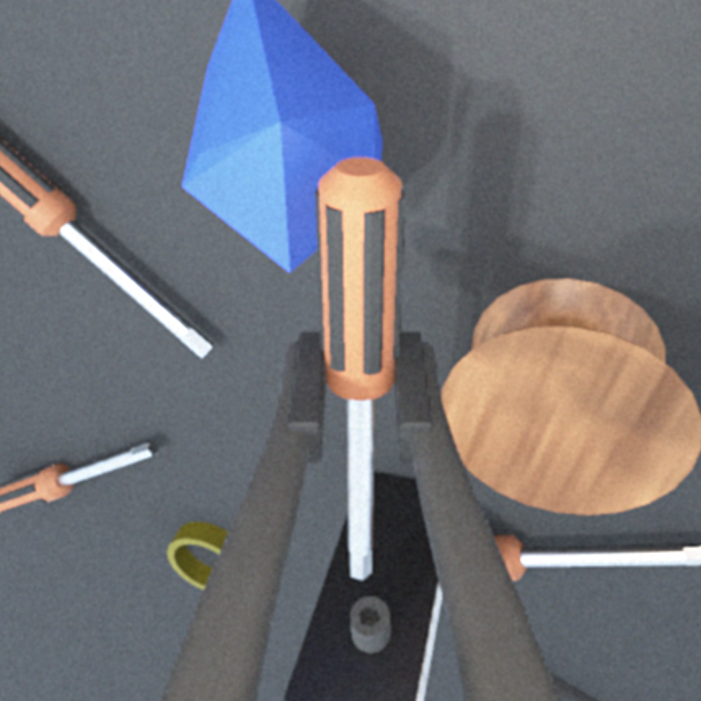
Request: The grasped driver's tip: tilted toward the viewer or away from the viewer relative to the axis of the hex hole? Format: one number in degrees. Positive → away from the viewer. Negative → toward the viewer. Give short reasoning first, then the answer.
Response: If it were straight, the grasped driver would be seen about 34° from end-on
It's seen about 33° from end-on
Its rear end leans 34 - 33 = 1° toward the viewer, so its tip points away from the viewer
So: 1
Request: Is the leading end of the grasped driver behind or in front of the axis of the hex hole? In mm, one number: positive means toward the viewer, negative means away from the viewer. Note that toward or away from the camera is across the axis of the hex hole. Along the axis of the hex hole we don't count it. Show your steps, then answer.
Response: Tip at (360, 569), hex hole at (369, 615)
Gap along the axis ≈ 27.4 mm
Pushed straight in, it lands at (365, 631)
Its miss has a component of 15.3 px toward the viewer
Scale that way ≈ 3.61 px/mm
Offset = 15.3 / 3.61 = 4.2 mm
So: 4.2
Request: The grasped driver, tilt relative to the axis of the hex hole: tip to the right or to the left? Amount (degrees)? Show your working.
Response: Tip at (360, 569)
50 mm back along its center line: (360, 429)
If it were straight, that would be at (348, 427)
The difference has a component of 12.0 px to the right
At about 4.58 px/mm, that's 12.0 / 4.58 = 2.6 mm
Its rear end leans asin(2.6 / 50) = 3° that way, so its tip points to the left
So: 3° left
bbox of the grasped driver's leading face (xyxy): [349, 559, 371, 580]
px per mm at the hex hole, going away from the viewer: 3.5
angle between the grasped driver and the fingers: 90°
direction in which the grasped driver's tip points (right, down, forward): [0.00, 0.87, 0.49]
